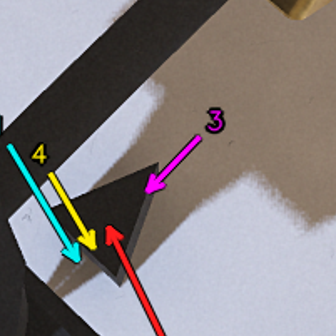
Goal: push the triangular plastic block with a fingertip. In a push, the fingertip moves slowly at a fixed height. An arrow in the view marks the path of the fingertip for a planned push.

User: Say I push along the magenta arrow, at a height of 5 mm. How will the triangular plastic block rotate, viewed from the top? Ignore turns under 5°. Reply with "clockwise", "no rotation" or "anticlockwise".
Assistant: no rotation
